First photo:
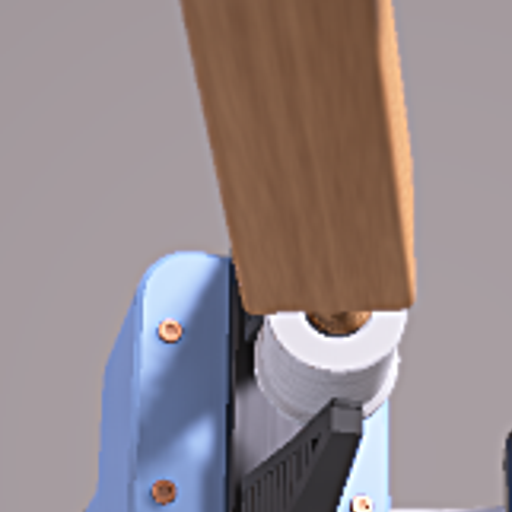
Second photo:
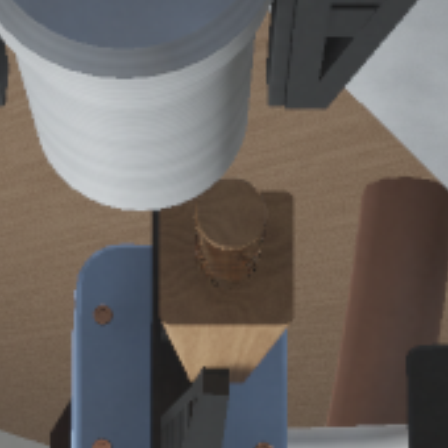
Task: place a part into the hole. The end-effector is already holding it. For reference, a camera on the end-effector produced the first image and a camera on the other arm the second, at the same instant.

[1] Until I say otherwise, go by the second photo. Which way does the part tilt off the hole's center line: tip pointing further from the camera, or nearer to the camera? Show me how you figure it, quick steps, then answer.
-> Tip at [231, 212]
50 mm back along its center line: [222, 302]
If it were straight, that would be at [221, 340]
The difference has a component of 36.4 px further from the camera
At about 5.28 px/mm, that's 36.4 / 5.28 = 6.9 mm
Its back end leans asin(6.9 / 50) = 8° that way, so its tip points nearer to the camera
=> nearer
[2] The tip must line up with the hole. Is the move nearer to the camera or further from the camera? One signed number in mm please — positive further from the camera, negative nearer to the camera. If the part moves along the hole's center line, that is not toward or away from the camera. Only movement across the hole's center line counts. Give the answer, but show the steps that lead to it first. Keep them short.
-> The second photo: tip at [231, 212], hole at [142, 112]
The first photo: tip at [340, 301], hole at [336, 305]
Let g be the gap along the axis, d the offset away from the second photo's camera, and s the offset to the right in the second photo
s ≈ 10.5 mm
In the second photo it looks 13.2 mm out along the axis: 0.52 g - 0.85 d + 0.07 s = 13.2
In the first photo it looks 0.5 mm across the axis (right is positive): -0.99 d + 0.16 s = 0.5
Solving: g = 25.9 mm, d = 1.2 mm
=> -1.2
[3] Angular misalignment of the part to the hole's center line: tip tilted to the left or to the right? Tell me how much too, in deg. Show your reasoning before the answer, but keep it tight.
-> Tip at [231, 212]
50 mm back along its center line: [222, 302]
If it were straight, that would be at [221, 340]
The difference has a component of 1.6 px to the right
At about 5.52 px/mm, that's 1.6 / 5.52 = 0.3 mm
Its back end leans asin(0.3 / 50) = 0° that way
=> 0°
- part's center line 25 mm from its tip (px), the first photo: [326, 219]
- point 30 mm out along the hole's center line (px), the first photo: [351, 219]
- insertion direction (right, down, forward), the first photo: [-0.10, 0.28, 0.96]
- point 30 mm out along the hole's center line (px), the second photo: [153, 235]
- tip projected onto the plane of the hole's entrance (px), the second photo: [239, 101]
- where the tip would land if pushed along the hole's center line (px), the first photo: [328, 366]
